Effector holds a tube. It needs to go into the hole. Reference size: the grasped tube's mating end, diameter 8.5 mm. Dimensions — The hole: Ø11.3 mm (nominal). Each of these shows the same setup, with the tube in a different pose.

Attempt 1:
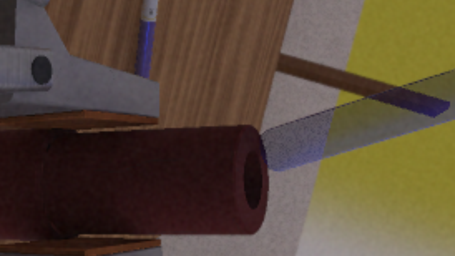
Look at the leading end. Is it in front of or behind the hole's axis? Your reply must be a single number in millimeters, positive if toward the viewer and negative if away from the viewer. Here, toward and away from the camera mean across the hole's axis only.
-2.8

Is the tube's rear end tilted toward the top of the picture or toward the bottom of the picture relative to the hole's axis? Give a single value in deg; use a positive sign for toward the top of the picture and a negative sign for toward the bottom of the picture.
+14

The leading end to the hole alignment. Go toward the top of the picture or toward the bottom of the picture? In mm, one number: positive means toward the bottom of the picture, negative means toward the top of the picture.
+5.2

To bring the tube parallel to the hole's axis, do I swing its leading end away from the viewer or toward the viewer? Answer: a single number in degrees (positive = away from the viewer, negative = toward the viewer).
-11
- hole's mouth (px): (253, 179)
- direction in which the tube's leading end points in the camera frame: [-0.90, 0.26, 0.35]

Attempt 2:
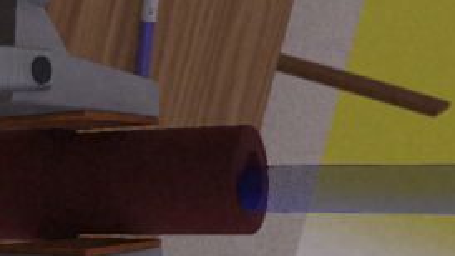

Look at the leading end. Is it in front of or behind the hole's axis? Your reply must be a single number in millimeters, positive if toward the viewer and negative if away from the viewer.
+5.3

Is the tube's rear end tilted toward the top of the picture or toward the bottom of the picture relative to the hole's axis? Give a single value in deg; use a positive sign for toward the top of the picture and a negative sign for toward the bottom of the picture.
-1

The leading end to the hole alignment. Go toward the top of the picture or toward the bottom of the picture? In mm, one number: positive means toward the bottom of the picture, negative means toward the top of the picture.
-1.6

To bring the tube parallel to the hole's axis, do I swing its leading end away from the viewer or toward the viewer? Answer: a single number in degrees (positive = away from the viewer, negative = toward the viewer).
-5
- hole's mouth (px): (253, 179)
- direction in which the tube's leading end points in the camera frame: [-0.96, 0.00, 0.27]

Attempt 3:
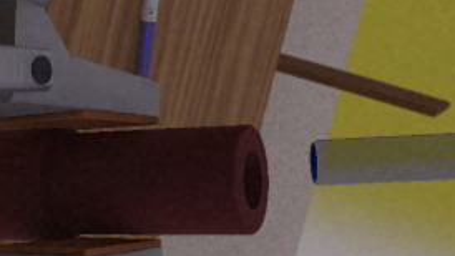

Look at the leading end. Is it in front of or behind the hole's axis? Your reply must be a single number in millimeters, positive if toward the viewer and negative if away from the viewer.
+0.7

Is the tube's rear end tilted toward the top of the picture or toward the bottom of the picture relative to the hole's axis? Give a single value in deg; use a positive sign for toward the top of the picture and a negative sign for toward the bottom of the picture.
+1

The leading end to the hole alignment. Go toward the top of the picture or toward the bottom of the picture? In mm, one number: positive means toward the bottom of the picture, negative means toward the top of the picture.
+2.8

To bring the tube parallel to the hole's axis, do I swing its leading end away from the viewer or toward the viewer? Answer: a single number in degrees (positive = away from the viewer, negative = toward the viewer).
+4
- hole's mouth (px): (253, 179)
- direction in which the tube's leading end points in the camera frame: [-0.99, 0.04, 0.12]

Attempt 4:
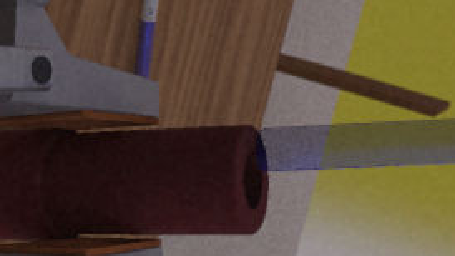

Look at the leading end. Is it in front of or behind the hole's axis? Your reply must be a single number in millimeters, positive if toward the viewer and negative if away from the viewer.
-4.3

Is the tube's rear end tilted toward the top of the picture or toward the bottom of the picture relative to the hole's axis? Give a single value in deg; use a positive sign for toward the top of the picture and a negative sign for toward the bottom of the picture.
+1

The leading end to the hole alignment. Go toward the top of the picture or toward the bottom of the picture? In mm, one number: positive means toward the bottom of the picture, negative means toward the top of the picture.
+5.6

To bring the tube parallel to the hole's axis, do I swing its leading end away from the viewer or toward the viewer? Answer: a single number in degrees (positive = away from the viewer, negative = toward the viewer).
+2
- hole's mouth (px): (253, 179)
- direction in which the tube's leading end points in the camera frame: [-0.99, 0.04, 0.14]

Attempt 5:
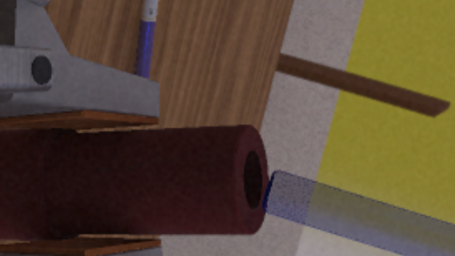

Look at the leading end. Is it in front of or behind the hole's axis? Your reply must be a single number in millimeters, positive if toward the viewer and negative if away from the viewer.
-0.6

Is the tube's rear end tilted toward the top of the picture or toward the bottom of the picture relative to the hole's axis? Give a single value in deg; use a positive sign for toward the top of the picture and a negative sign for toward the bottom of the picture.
-18

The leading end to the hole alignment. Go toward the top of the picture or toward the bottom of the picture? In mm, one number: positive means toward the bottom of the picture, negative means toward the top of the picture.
-2.0

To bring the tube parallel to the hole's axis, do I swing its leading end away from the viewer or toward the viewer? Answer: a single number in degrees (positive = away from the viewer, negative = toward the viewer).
+10
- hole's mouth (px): (253, 179)
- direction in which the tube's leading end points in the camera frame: [-0.96, -0.30, 0.00]

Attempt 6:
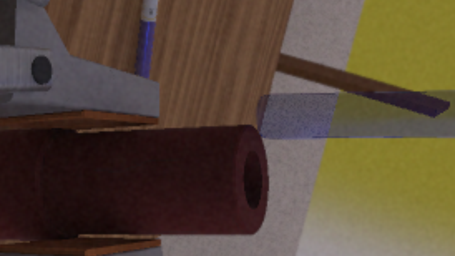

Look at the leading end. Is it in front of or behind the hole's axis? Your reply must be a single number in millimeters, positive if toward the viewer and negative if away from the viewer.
-1.0

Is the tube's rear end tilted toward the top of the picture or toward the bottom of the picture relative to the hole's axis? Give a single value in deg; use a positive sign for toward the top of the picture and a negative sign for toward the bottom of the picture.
-1

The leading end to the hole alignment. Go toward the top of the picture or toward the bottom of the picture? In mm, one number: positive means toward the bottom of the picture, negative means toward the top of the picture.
+11.8

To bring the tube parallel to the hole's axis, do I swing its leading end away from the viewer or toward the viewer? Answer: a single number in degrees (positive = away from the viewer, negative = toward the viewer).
+1
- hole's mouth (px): (253, 179)
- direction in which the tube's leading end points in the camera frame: [-0.99, 0.00, 0.16]
